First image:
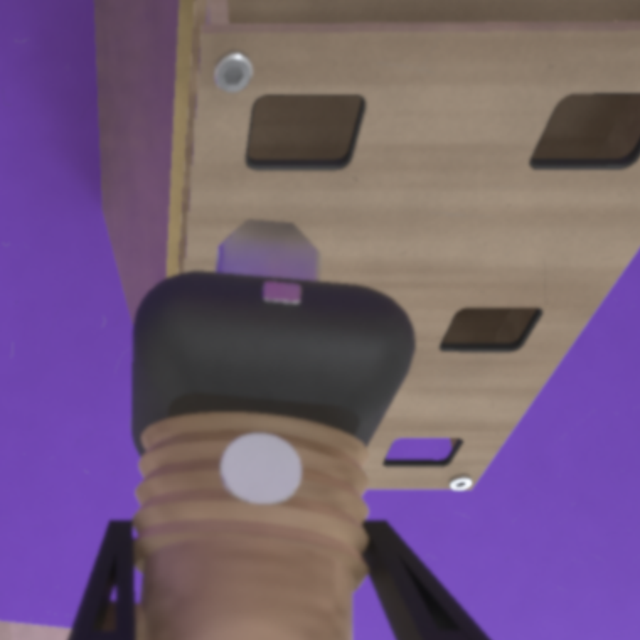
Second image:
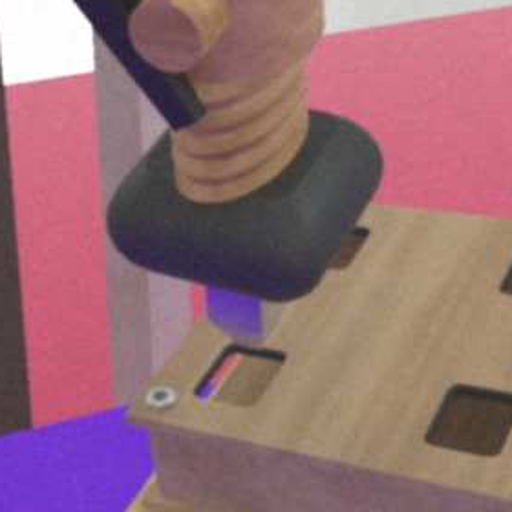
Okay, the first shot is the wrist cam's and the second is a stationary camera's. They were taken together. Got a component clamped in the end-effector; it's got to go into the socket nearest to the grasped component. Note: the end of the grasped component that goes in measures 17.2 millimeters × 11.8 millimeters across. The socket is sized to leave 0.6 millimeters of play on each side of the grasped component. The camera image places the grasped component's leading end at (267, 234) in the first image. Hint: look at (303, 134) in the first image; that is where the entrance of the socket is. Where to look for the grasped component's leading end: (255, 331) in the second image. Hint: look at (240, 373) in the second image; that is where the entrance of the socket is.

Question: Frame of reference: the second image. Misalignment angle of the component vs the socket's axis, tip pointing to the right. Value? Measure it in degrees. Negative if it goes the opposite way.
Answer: -2
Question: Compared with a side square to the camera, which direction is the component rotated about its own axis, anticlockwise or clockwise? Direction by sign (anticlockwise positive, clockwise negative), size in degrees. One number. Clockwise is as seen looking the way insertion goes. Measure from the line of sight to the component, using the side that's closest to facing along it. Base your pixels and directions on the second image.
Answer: -26
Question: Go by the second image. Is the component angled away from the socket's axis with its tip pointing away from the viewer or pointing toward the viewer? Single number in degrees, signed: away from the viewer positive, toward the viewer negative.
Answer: +8
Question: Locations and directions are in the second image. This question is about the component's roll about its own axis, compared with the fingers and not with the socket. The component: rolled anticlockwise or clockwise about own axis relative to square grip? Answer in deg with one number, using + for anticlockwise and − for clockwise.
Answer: 0
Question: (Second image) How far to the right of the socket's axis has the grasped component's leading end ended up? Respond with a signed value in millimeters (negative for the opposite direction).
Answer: +4
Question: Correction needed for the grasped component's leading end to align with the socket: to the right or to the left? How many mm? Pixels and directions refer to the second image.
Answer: left, 4 mm
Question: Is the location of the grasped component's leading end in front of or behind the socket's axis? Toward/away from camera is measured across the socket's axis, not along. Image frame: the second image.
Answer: in front
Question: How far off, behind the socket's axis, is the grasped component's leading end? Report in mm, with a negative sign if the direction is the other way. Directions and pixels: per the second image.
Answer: -9
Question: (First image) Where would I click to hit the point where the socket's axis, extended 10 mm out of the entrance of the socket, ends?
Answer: (308, 171)
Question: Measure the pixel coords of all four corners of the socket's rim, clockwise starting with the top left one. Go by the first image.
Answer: (256, 97), (365, 97), (347, 167), (246, 168)
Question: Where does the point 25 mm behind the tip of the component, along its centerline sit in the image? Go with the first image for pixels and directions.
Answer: (260, 350)
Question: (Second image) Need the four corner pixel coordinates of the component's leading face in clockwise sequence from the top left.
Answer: (250, 314), (278, 321), (260, 350), (231, 342)
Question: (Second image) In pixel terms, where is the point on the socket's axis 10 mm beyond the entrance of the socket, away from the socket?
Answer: (235, 333)
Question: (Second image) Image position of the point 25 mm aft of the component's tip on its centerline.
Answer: (248, 228)
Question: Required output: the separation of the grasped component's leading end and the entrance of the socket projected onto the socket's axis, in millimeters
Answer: 16 mm
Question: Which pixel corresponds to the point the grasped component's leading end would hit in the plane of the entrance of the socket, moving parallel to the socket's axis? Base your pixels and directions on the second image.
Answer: (263, 398)
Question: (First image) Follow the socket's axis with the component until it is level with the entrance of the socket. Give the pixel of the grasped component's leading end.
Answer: (261, 174)
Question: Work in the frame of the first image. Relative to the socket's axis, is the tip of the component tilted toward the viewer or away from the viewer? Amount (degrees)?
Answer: toward, 4 degrees
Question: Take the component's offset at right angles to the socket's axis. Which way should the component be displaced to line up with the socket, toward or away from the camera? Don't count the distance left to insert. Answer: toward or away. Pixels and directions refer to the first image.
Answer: toward
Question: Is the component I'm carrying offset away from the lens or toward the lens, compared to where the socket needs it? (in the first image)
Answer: It's offset away from the lens.
